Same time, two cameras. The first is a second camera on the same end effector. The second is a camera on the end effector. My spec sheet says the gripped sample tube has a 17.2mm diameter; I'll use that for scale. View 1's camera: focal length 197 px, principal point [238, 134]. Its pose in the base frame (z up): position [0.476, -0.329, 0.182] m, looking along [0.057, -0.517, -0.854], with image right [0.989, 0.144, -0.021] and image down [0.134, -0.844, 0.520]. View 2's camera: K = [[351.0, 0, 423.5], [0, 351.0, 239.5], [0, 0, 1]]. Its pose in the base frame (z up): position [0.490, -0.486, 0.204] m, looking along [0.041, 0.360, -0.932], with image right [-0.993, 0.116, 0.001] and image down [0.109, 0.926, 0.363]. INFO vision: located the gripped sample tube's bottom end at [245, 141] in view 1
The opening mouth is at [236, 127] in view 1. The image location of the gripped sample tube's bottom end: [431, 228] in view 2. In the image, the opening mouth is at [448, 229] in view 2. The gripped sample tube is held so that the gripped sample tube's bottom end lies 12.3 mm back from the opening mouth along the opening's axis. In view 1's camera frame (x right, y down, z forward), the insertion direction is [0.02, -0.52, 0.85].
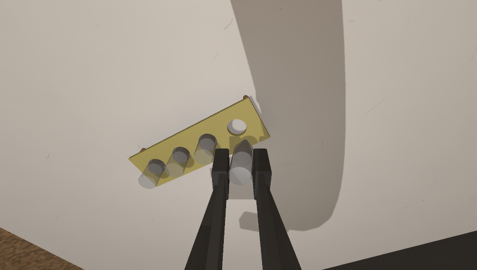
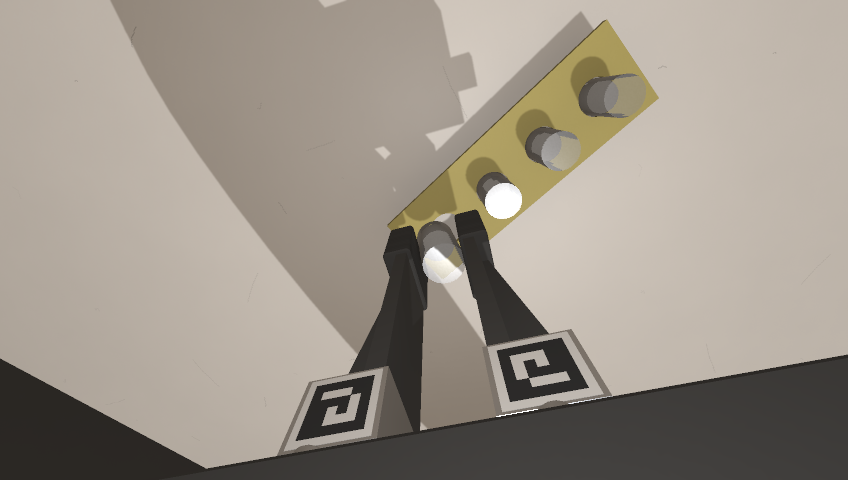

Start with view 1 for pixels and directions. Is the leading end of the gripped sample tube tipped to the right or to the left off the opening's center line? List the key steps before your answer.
Leading end at [245, 141]
30 mm back along its center line: [242, 162]
If it were straight, that would be at [245, 162]
The difference has a component of 3.7 px to the left
At about 1.29 px/mm, that's 3.7 / 1.29 = 2.9 mm
Its rear end leans asin(2.9 / 30) = 6° that way, so its leading end points to the right
=> Right
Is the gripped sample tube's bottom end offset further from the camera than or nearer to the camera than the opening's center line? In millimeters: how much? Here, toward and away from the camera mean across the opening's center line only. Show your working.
View 1: leading end at [245, 141], opening at [236, 127]
View 2: leading end at [431, 228], opening at [448, 229]
Let g be the gap along the axis, d the offset away from view 1's camera, and s the offset to the right in view 1
s ≈ 8.0 mm
In view 1 it looks 11.8 mm out along the axis: 0.49 g + 0.87 d - 0.04 s = 11.8
In view 2 it looks -2.0 mm out along the axis: 0.34 g - 0.94 d + 0.04 s = -2.0
Solving: g = 12.4 mm, d = 7.0 mm
=> Further, 7.0 mm
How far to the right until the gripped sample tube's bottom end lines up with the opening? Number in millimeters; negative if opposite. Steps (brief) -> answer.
Leading end at [245, 141], opening at [236, 127]
Gap along the axis ≈ 12.3 mm
Pushed straight in, it lands at [245, 134]
Its miss has a component of 8.5 px to the right
Scale that way ≈ 1.06 px/mm
Offset = 8.5 / 1.06 = 8.0 mm
=> -8.0
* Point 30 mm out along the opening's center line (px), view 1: [235, 146]
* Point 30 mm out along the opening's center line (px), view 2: [452, 250]
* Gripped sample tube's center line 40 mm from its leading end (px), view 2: [442, 258]
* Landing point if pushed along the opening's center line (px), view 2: [430, 220]
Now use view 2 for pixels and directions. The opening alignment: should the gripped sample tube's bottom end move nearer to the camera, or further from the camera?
Further
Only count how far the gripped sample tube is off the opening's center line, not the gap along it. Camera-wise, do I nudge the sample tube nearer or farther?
farther
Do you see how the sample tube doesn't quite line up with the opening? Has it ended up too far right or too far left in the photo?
It's ended up too far left.
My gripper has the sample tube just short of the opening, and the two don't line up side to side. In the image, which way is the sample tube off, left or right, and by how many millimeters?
Left, 8.8 mm
